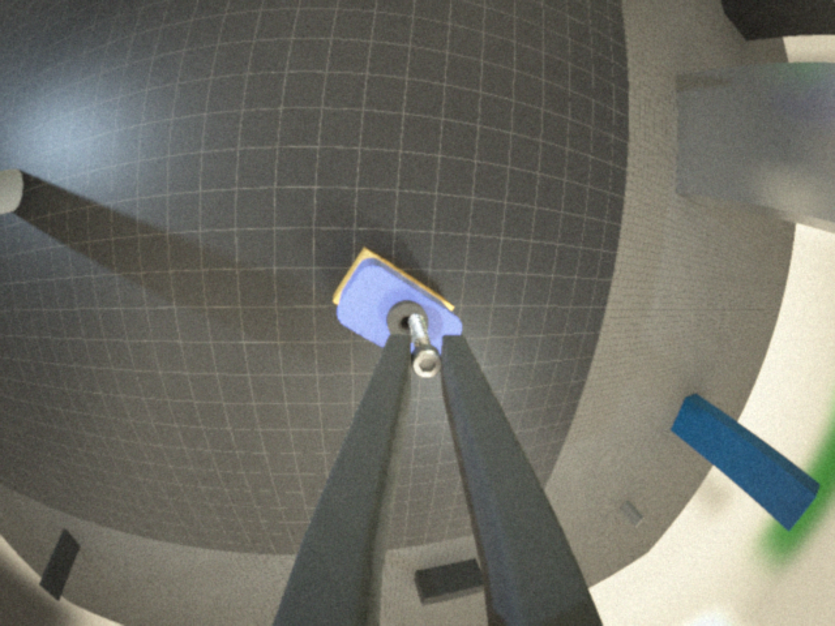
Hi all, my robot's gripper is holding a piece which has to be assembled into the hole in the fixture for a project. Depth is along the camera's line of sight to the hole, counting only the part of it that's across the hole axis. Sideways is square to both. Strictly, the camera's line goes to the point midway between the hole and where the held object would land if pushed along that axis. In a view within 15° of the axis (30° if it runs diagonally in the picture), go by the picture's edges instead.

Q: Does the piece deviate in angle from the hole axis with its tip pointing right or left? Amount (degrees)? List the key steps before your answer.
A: Tip at [416, 320]
30 mm back along its center line: [422, 344]
If it were straight, that would be at [427, 340]
The difference has a component of 6.3 px left
At about 2.24 px/mm, that's 6.3 / 2.24 = 2.8 mm
Its tail end leans asin(2.8 / 30) = 5° that way, so its tip points right
So: right, 5 deg

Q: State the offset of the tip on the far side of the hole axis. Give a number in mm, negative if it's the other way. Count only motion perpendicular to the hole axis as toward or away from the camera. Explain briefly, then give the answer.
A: Tip at [416, 320], hole at [408, 324]
Gap along the axis ≈ 34.3 mm
Pushed straight in, it lands at [407, 303]
Its miss has a component of 18.8 px toward the camera
Scale that way ≈ 1.49 px/mm
Offset = 18.8 / 1.49 = 12.6 mm
So: -12.6

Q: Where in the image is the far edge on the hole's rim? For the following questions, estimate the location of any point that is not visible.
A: [411, 330]

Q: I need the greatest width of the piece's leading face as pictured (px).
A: 14 px

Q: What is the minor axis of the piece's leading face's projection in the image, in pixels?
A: 13 px

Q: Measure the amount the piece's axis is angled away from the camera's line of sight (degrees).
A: 22 deg

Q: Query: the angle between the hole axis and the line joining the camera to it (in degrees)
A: 20 deg

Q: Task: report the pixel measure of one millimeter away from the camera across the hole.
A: 1.5

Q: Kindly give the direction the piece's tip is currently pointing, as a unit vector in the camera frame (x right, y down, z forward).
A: [-0.09, -0.34, 0.94]

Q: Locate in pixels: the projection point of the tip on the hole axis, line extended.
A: [417, 344]
